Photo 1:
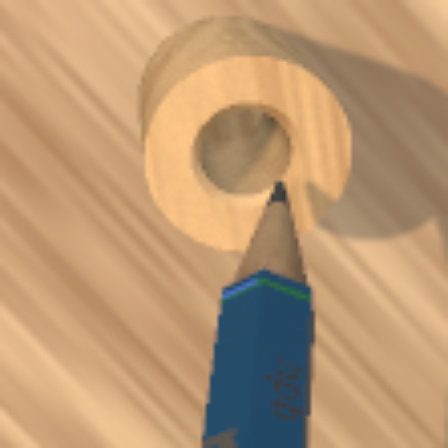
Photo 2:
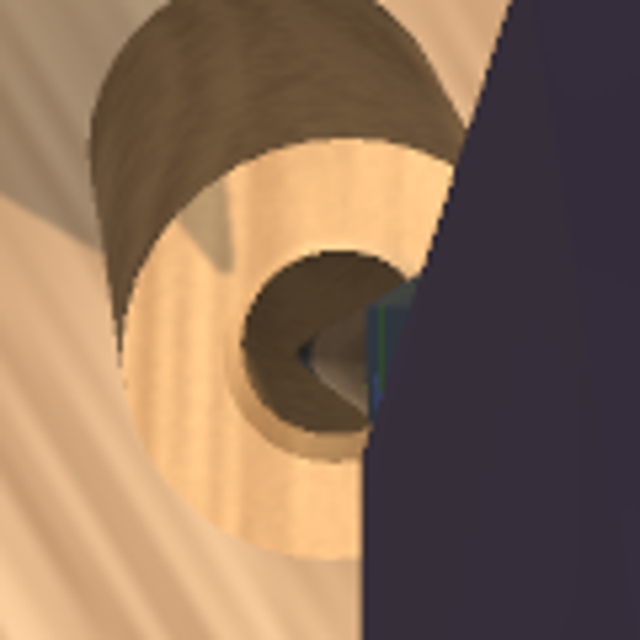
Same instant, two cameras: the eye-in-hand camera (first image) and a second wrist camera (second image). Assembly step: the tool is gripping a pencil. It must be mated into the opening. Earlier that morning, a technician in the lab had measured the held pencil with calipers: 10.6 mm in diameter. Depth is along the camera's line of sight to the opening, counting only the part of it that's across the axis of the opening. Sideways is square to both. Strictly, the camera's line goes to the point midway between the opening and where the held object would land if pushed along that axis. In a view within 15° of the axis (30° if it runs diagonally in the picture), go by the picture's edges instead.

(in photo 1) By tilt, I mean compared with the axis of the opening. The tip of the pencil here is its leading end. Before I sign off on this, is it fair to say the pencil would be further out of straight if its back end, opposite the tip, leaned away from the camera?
Yes
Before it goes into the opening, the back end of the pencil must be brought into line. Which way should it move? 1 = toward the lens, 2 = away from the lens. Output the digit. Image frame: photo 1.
1
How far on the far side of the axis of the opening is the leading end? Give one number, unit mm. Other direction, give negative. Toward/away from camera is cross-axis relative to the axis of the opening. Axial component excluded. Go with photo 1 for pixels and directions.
3.1
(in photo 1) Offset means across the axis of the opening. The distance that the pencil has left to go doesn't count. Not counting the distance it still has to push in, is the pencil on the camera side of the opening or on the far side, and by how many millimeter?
On the far side, 3.1 mm.
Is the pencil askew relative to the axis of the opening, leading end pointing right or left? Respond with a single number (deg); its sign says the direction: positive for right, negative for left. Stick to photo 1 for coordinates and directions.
16.9
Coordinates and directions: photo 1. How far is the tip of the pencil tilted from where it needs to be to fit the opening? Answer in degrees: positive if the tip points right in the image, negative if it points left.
+16.9°
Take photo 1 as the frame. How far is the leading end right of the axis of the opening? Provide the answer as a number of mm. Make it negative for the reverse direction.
2.2
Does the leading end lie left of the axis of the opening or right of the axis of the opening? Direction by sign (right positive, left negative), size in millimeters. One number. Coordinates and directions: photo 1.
2.2
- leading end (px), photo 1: (280, 184)
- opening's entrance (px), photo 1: (246, 155)
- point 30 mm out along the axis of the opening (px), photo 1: (274, 223)
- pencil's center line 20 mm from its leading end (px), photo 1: (269, 295)
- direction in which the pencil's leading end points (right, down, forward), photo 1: [0.28, -0.63, 0.72]
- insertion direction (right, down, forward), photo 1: [0.17, -0.30, 0.94]
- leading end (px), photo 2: (305, 354)
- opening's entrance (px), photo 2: (339, 350)
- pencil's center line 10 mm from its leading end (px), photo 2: (369, 358)
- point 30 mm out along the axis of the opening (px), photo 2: (422, 592)
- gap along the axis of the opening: 6.8 mm
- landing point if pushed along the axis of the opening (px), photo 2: (290, 308)
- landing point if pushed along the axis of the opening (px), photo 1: (273, 170)
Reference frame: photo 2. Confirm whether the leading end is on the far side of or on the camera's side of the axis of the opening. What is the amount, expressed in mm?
3.3 mm to the camera's side
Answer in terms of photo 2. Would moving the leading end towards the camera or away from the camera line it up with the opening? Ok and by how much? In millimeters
3.3 mm away
